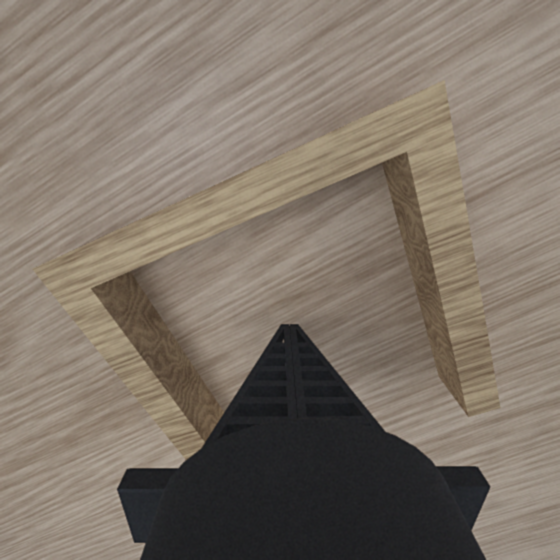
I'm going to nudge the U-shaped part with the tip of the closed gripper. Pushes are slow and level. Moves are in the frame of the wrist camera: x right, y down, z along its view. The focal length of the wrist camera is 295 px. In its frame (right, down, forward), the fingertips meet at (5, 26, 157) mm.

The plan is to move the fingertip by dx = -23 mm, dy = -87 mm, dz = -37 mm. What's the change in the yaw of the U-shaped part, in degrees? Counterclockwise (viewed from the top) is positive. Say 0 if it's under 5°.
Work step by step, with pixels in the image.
The push goes from (289, 329) to (236, 131).
In the image, it goes mostly up.
The center of mass is at (276, 294).
The push's line passes through the center of mass.
Pushing up, through the center of mass, slides it with almost no turn.
Answer: 0
